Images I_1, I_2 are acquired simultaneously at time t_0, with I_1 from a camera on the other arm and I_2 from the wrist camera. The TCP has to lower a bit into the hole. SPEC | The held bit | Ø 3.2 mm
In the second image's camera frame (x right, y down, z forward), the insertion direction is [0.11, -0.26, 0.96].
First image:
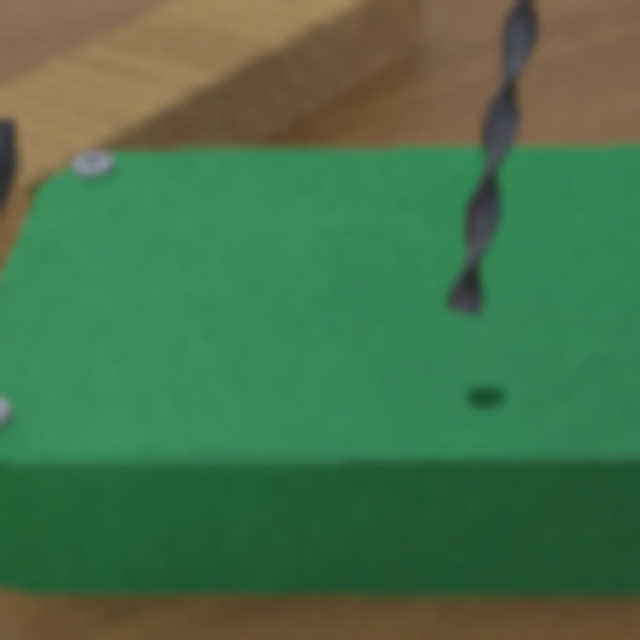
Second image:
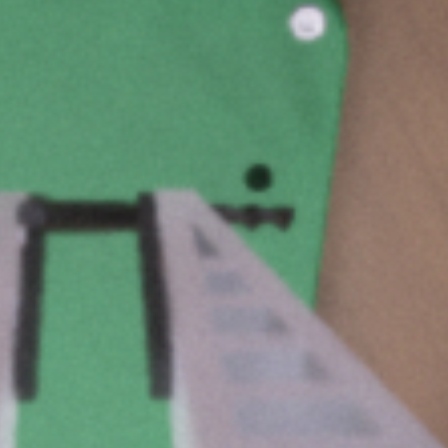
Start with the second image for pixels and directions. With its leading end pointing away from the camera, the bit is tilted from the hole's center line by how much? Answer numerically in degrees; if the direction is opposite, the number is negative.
14.8
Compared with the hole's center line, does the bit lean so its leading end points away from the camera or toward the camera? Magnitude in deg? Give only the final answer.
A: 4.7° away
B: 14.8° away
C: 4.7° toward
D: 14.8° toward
B
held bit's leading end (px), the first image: [462, 312]
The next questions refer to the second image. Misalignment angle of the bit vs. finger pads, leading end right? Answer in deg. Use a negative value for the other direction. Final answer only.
33.4
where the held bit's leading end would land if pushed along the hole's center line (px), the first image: [468, 422]
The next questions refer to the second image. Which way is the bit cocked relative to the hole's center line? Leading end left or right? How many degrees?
right, 27.0°
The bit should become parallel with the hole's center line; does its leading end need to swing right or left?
left
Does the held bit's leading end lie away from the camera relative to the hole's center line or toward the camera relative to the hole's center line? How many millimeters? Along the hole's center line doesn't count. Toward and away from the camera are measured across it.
away, 2 mm
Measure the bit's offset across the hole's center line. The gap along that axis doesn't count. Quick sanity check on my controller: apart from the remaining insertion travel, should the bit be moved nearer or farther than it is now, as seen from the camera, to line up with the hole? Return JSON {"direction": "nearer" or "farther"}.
{"direction": "nearer"}
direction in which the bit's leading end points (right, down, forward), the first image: [-0.20, 0.98, -0.03]
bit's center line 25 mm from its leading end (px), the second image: [181, 217]
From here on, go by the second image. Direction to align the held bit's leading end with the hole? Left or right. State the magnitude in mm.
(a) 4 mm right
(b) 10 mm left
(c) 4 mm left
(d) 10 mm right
c
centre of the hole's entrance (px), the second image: [258, 178]
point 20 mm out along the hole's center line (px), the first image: [476, 203]
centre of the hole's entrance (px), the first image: [485, 397]
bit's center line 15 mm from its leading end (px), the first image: [497, 143]
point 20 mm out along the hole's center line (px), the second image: [252, 224]
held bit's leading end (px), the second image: [287, 218]
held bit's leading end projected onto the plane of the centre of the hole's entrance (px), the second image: [289, 192]
